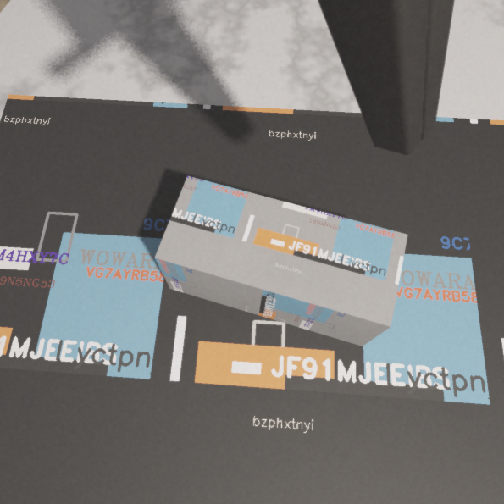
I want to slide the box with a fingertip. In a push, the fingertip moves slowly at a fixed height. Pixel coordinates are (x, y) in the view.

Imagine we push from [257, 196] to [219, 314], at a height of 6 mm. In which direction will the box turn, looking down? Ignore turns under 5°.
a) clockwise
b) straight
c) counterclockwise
c
